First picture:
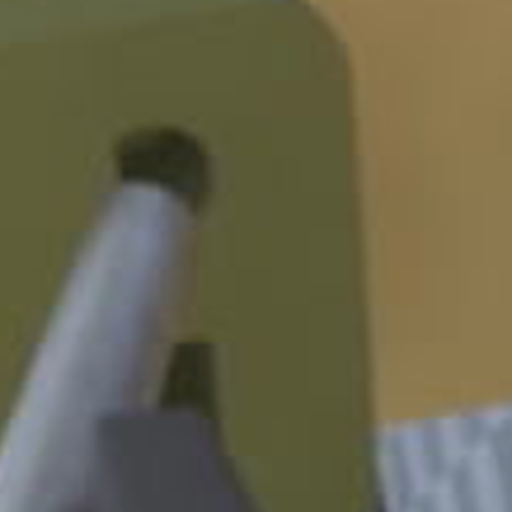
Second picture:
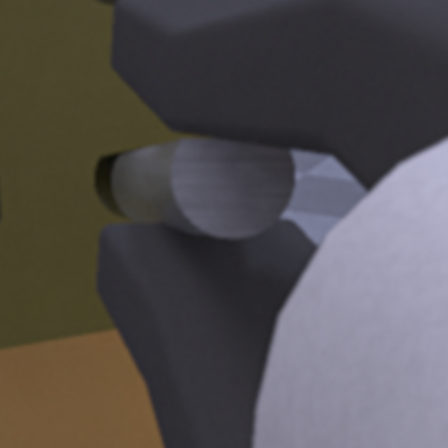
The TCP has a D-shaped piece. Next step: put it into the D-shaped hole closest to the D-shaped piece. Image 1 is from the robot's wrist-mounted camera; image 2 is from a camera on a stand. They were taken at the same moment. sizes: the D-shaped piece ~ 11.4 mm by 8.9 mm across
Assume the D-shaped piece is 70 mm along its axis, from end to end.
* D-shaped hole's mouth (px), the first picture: x=155, y=182
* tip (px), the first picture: x=140, y=237
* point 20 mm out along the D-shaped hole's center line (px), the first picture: x=187, y=266
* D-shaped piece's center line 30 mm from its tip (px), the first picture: x=63, y=453
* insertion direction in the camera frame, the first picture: [-0.13, -0.39, 0.91]
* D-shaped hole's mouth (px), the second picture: x=138, y=175
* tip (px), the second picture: x=158, y=181
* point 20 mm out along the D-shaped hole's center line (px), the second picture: x=183, y=227
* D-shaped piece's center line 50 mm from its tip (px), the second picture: x=206, y=177
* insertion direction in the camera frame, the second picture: [-0.31, -0.25, 0.92]
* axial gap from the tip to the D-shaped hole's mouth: 11.3 mm
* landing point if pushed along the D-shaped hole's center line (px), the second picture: x=133, y=153
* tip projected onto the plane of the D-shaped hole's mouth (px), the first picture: x=126, y=191

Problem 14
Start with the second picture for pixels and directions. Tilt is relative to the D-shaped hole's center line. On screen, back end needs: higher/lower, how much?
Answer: Lower, 19°

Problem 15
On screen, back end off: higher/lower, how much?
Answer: Higher, 19°

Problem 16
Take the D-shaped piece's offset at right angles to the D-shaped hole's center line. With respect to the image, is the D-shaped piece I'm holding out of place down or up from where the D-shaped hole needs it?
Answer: up

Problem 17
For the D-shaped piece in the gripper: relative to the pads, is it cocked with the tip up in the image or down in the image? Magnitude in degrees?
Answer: down, 19 degrees

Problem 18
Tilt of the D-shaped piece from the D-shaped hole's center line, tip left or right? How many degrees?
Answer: right, 9 degrees

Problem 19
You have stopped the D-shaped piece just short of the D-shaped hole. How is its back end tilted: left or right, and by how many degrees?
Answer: Left, 9°

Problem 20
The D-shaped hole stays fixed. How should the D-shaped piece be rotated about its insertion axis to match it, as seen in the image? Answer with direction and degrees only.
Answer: counterclockwise 7 degrees
